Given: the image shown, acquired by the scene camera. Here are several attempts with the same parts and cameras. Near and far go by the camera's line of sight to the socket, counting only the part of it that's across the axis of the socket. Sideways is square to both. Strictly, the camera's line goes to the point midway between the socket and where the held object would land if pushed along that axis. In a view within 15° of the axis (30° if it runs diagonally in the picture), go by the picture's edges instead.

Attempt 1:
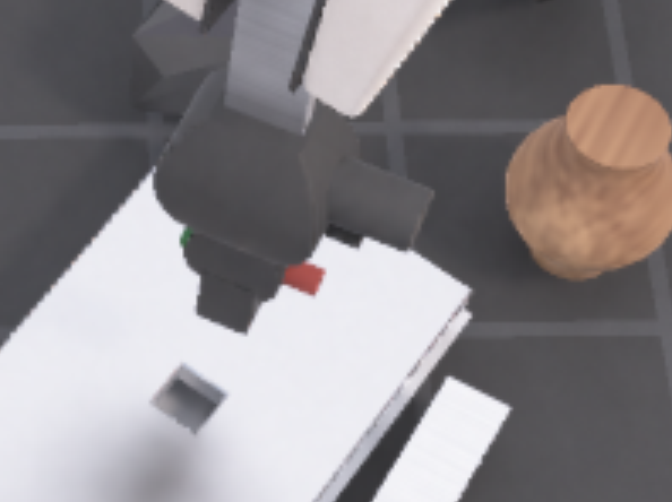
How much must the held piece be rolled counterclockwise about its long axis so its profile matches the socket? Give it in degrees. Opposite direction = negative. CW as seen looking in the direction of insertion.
-9.8
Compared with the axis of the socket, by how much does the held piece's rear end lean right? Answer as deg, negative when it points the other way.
-5.3

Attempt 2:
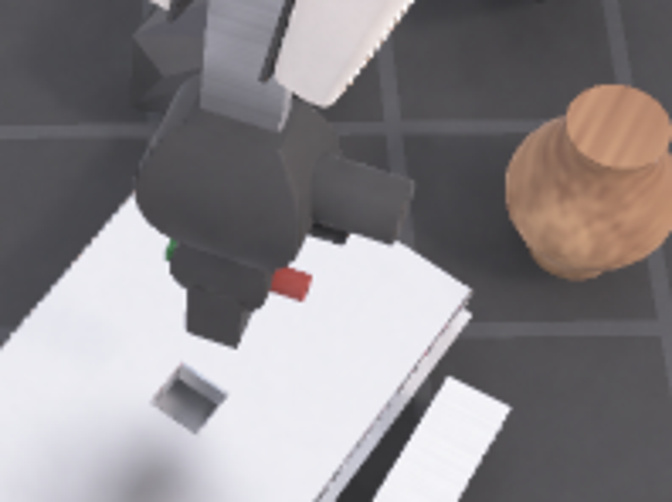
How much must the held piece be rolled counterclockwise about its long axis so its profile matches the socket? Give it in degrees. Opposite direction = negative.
-12.6
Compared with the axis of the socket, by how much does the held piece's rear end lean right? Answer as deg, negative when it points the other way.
-7.8

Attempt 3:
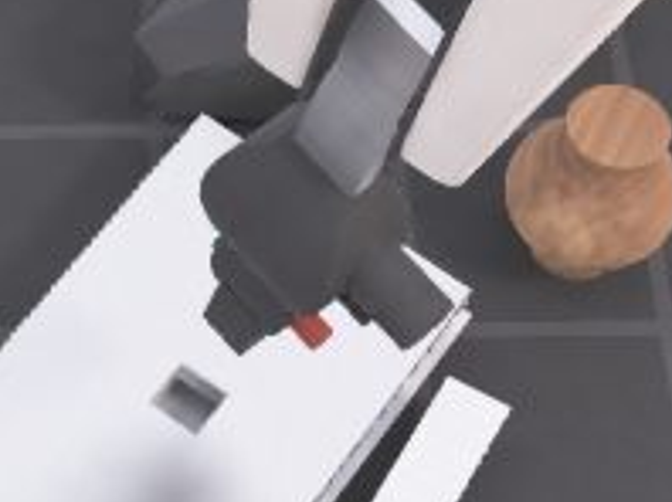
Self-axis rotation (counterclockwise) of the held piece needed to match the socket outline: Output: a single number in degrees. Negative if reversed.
13.0
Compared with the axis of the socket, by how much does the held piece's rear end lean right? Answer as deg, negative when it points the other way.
4.0

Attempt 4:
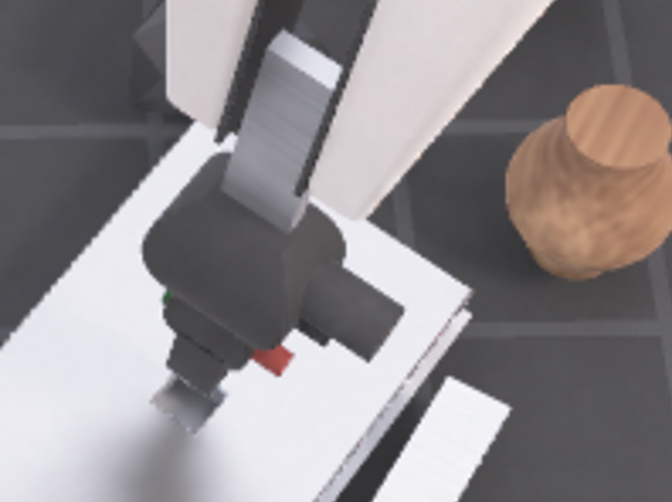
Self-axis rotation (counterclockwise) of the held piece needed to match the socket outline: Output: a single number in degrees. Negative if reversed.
0.0
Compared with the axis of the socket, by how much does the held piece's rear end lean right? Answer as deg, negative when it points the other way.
0.0

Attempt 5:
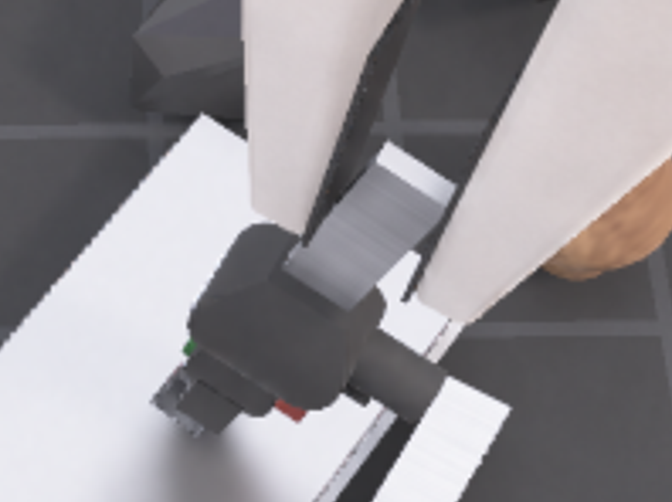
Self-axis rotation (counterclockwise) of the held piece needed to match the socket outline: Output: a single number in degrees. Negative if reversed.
-7.2
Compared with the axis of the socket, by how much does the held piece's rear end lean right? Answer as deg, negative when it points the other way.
10.1

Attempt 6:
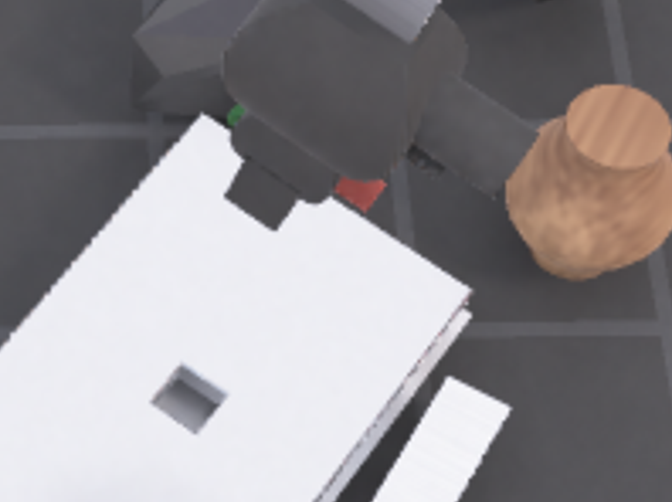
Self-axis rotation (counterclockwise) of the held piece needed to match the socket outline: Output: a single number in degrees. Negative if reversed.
-2.5
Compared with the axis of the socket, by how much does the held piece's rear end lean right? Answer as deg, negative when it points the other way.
5.3

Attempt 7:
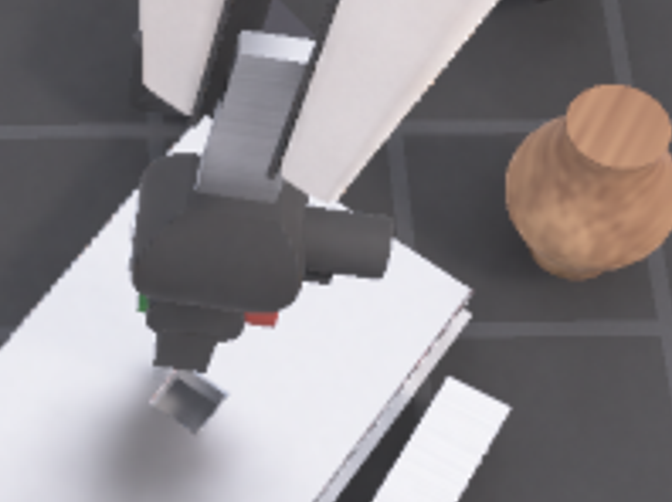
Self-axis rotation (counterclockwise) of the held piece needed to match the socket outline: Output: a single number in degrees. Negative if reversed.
-29.7
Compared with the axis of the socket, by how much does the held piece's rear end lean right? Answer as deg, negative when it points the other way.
0.0

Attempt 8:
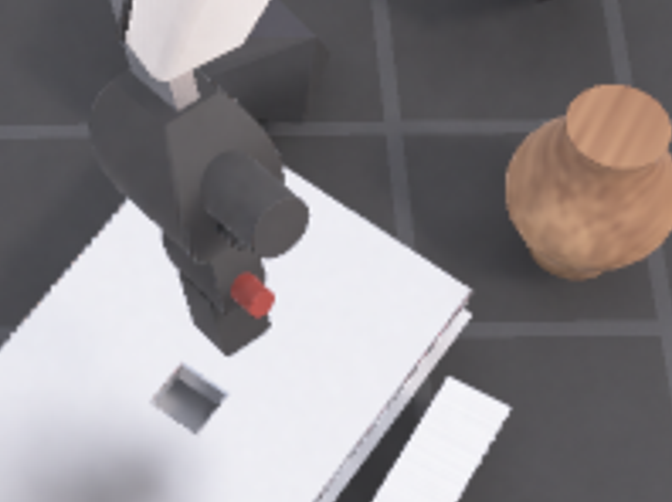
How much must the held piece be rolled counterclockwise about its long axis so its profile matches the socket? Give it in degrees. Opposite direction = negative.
21.4
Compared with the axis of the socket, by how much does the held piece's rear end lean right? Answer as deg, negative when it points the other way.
-24.1
